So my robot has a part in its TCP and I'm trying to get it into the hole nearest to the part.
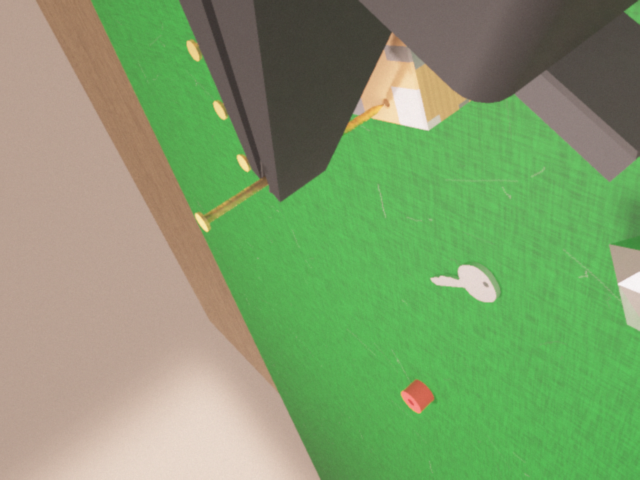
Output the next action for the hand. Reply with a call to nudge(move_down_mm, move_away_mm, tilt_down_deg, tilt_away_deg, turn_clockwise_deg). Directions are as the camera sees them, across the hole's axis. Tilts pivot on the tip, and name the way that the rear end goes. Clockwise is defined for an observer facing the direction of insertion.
nudge(0.0, 0.1, 0, 0, 0)
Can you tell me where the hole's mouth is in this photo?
(385, 103)
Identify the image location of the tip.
(383, 104)
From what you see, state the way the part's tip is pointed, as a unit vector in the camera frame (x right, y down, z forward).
[0.75, -0.55, 0.36]
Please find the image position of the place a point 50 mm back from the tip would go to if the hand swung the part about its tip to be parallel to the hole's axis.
(263, 182)
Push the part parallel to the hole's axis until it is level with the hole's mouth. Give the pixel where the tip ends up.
(385, 103)
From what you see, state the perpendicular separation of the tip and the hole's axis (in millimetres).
0.1 mm
